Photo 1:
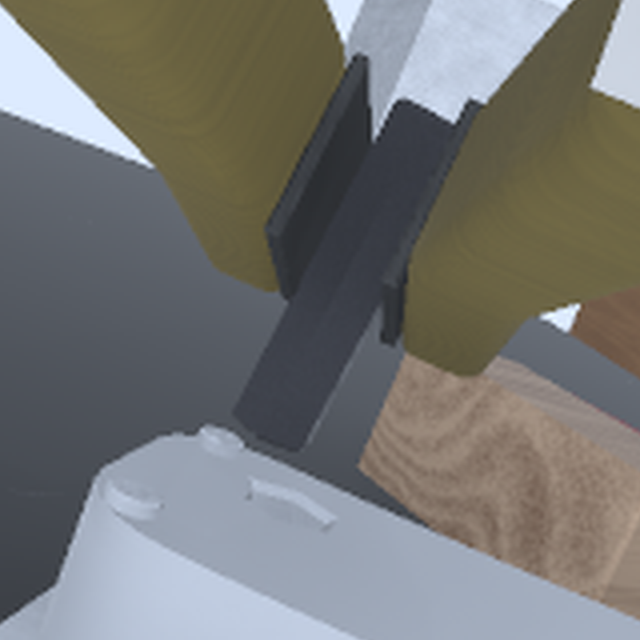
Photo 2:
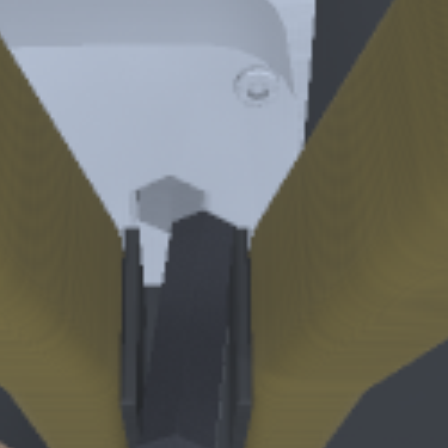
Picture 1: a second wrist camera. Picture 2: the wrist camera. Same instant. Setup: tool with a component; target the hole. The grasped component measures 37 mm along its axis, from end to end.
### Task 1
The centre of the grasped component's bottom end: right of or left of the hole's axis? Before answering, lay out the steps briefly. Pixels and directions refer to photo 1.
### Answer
Leading end at [269, 432], hole at [287, 505]
Gap along the axis ≈ 6.9 mm
Pushed straight in, it lands at [245, 490]
Its miss has a component of 44.6 px left
Scale that way ≈ 9.37 px/mm
Offset = 44.6 / 9.37 = 4.8 mm
=> Left
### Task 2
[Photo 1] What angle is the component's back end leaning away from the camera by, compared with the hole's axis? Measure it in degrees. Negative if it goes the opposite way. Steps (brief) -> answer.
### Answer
If it were straight, the component would be seen about 75° from end-on
It's seen about 74° from end-on
Its back end leans 75 - 74 = 1° towards the camera, so its leading end points away from the camera
=> -1
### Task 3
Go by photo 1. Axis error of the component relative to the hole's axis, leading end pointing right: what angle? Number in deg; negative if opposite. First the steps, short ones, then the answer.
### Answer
Leading end at [269, 432]
30 mm back along its center line: [403, 178]
If it were straight, that would be at [378, 167]
The difference has a component of 27.1 px right
At about 9.85 px/mm, that's 27.1 / 9.85 = 2.8 mm
Its back end leans asin(2.8 / 30) = 5° that way, so its leading end points left
=> -5
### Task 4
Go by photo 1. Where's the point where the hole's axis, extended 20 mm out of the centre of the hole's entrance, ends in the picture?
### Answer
[358, 335]
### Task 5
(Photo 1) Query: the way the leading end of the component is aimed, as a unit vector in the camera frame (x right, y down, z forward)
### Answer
[-0.47, 0.88, 0.12]
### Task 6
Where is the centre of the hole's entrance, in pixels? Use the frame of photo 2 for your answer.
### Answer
[169, 210]
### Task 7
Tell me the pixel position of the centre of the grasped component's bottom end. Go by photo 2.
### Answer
[204, 235]
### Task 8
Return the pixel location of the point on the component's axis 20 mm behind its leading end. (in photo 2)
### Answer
[190, 347]
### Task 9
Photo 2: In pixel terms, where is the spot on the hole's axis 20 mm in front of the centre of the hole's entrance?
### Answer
[167, 316]
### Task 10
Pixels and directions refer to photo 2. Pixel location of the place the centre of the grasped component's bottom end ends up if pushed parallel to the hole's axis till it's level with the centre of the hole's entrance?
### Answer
[203, 201]
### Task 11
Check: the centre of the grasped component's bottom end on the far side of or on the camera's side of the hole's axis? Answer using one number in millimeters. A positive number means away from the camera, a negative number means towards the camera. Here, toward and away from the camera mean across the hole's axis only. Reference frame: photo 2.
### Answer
-1.7
